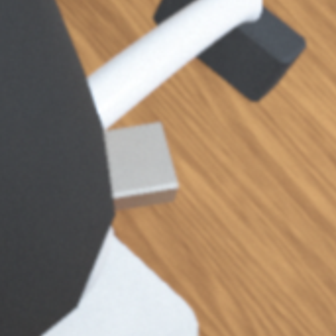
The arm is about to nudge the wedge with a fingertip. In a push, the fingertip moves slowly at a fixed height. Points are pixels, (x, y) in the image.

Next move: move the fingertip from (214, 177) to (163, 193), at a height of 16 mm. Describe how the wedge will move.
It slides, and turns clockwise by about 15° (seen from above).
